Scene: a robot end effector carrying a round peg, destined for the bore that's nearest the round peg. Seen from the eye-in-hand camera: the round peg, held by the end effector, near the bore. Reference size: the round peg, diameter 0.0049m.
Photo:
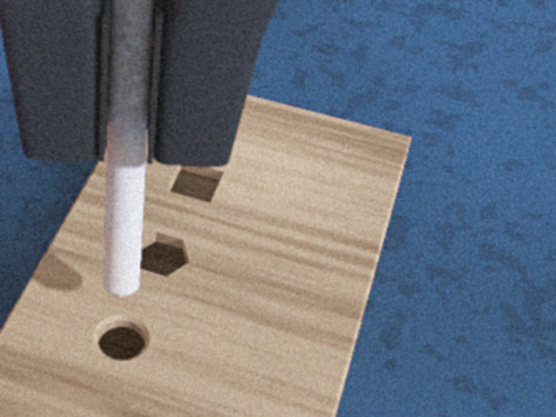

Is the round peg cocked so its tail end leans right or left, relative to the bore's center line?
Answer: Right

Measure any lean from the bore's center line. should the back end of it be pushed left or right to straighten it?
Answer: left

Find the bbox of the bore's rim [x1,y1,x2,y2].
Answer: [97, 317, 145, 357]

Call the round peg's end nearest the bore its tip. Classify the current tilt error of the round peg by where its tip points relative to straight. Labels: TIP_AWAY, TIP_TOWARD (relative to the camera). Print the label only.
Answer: TIP_TOWARD

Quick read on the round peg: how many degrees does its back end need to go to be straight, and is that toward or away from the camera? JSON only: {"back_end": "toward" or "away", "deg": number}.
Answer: {"back_end": "toward", "deg": 21}

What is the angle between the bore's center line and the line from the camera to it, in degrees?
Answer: 35

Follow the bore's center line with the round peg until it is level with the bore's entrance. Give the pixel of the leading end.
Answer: (120, 312)

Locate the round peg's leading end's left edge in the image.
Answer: (108, 289)

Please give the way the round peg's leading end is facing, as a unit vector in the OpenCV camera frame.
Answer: [-0.04, 0.90, 0.44]

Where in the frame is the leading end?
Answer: (120, 290)

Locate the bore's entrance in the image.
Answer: (121, 337)

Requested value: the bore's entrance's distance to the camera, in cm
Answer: 13.3 cm

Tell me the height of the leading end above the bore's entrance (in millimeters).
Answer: 5

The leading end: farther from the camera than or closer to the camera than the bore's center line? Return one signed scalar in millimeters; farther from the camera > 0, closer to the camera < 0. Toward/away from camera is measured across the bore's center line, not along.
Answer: +4

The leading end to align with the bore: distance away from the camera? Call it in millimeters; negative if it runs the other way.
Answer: -4

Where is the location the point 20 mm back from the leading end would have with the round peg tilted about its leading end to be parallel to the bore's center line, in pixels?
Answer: (121, 186)

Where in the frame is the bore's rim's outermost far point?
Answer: (121, 317)
